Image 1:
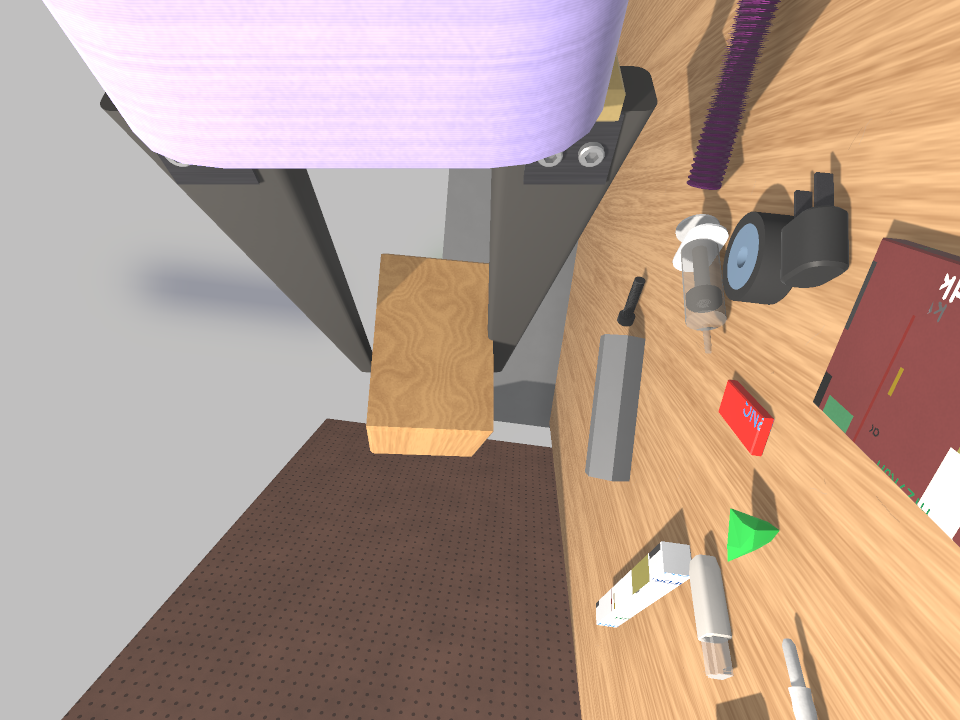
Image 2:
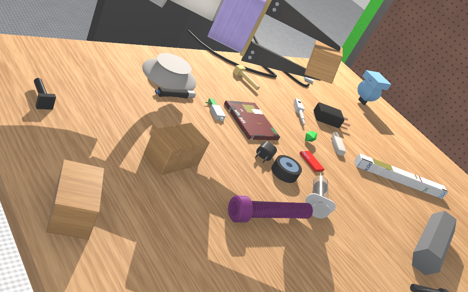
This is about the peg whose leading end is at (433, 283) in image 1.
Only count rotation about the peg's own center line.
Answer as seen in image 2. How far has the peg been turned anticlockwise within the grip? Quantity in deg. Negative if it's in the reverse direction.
10
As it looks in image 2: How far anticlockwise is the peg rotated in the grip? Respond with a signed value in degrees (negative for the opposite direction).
10
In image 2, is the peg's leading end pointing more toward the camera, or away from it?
toward
